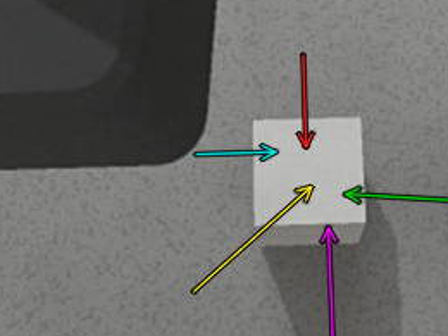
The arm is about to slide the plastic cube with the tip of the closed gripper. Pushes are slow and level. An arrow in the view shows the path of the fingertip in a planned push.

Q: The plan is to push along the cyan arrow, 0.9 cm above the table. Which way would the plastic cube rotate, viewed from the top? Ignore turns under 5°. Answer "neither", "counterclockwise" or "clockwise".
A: clockwise

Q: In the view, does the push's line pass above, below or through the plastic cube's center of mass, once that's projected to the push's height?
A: Above it

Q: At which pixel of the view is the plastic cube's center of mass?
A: (308, 184)

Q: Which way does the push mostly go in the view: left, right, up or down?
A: right

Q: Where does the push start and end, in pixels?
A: From (195, 154) to (275, 152)
